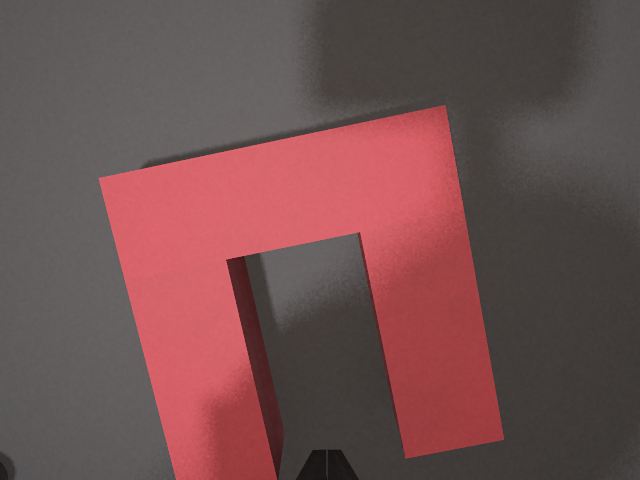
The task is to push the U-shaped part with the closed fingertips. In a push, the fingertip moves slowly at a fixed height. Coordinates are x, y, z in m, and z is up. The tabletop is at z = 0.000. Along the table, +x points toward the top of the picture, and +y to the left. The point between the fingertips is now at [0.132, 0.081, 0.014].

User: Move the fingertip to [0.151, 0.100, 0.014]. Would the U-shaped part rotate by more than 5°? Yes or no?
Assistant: Yes

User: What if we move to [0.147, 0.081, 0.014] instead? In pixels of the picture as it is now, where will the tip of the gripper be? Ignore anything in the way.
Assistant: [327, 407]

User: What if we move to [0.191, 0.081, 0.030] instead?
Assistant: [328, 229]
